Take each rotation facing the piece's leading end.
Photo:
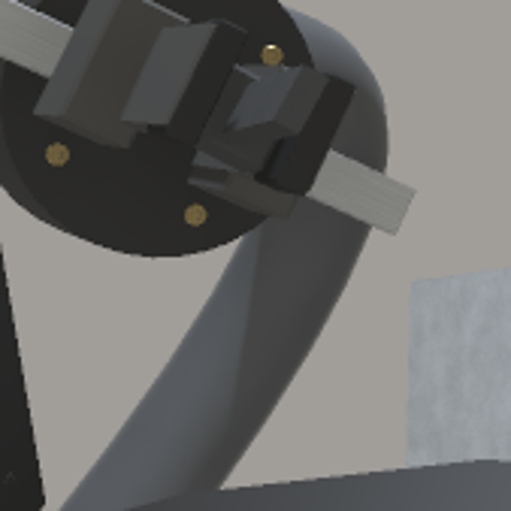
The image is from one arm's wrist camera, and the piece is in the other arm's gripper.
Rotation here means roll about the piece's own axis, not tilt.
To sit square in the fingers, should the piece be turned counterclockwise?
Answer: yes
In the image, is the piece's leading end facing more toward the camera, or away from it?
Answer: toward
